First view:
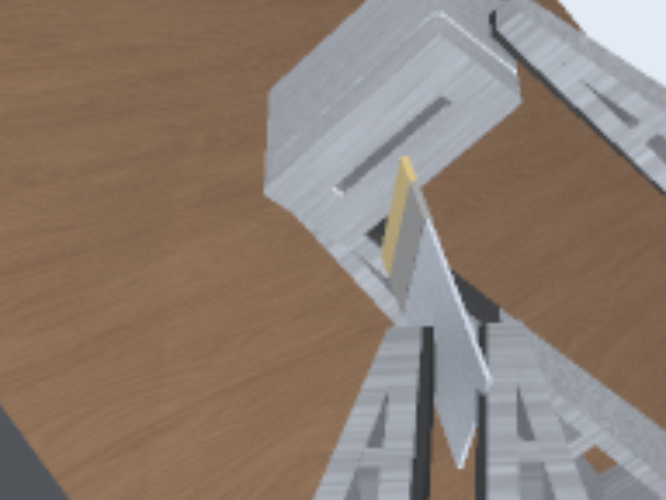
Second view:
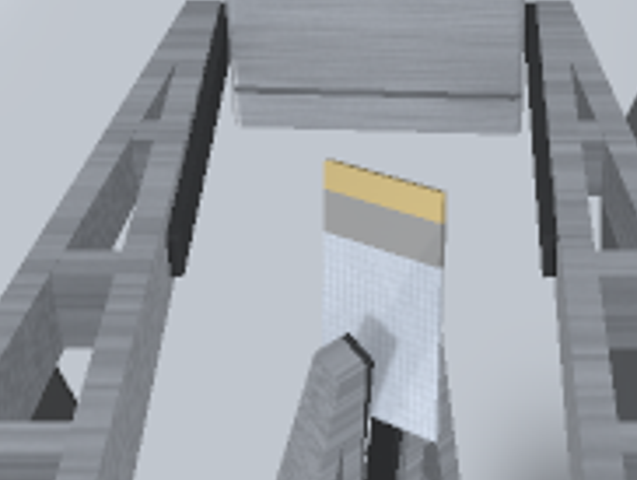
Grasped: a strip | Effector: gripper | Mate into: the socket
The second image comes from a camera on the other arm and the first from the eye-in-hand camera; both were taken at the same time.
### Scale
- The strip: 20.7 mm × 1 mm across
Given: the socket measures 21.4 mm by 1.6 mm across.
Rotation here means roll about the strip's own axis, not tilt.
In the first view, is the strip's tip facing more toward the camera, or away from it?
away
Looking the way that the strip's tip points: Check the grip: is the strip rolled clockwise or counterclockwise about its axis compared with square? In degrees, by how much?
clockwise, 13°
